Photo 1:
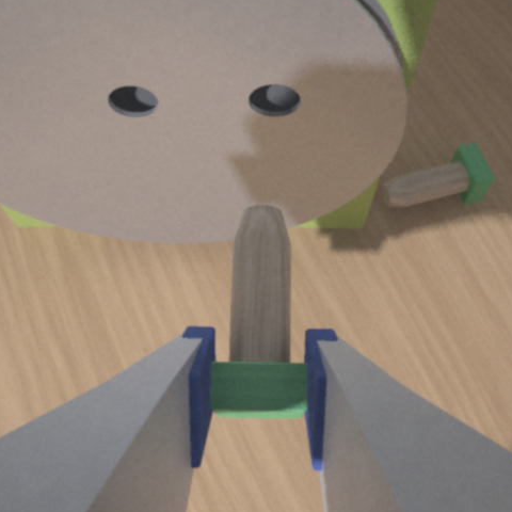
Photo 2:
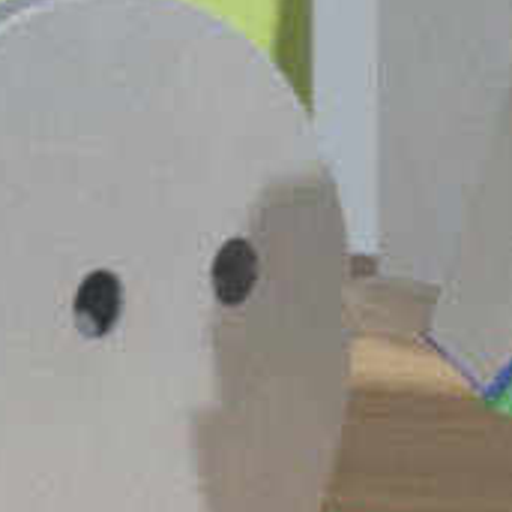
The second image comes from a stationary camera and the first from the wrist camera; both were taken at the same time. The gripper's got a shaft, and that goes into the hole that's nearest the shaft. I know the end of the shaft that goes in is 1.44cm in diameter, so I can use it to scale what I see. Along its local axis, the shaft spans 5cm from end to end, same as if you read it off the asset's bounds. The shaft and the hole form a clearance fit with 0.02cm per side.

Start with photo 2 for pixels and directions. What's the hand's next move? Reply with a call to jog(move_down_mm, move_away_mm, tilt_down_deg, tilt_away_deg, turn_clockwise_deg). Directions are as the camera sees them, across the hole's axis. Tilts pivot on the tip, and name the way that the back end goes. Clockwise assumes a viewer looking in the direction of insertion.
jog(-1.9, 2.1, -3, -1, 0)
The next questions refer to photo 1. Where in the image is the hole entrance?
(274, 101)
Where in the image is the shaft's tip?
(262, 213)
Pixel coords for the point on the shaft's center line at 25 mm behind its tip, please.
(260, 309)
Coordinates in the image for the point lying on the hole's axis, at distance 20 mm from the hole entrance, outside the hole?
(273, 159)
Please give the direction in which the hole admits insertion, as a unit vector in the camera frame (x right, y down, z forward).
[0.02, -0.95, 0.31]
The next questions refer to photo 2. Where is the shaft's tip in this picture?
(356, 302)
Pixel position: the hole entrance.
(234, 271)
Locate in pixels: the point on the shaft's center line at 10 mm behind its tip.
(394, 312)
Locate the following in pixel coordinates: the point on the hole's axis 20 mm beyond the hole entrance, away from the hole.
(306, 284)
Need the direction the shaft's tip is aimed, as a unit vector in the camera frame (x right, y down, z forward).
[-0.80, -0.13, 0.59]
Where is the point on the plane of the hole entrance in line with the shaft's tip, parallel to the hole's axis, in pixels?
(226, 279)
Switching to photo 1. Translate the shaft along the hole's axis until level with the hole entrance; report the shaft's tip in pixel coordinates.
(265, 103)
